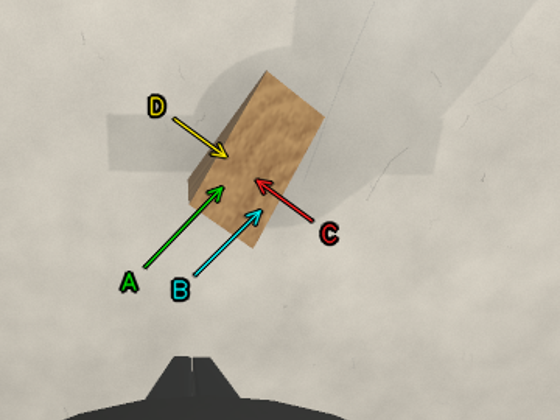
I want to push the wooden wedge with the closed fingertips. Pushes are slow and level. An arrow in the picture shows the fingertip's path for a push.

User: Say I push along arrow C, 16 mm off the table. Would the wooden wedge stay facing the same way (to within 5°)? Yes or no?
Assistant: Yes

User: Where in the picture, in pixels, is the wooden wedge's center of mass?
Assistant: (245, 170)
